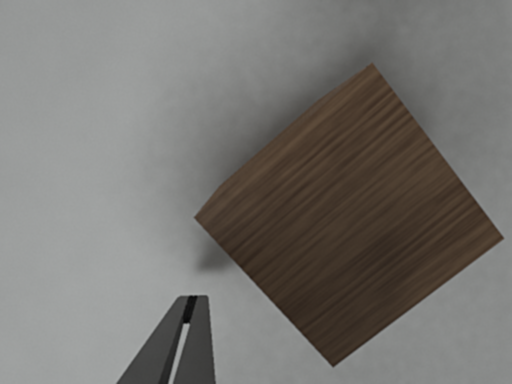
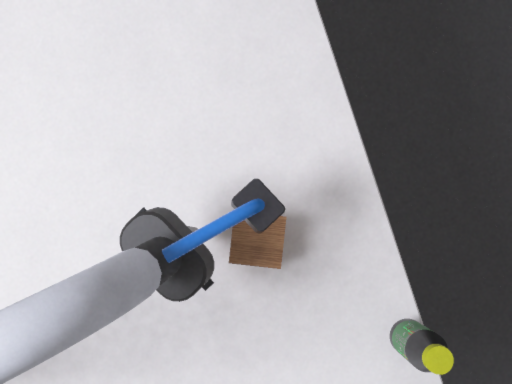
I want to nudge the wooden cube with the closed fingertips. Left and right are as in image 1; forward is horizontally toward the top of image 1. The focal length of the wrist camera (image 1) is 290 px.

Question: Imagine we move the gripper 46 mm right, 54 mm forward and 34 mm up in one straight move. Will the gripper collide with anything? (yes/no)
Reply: yes
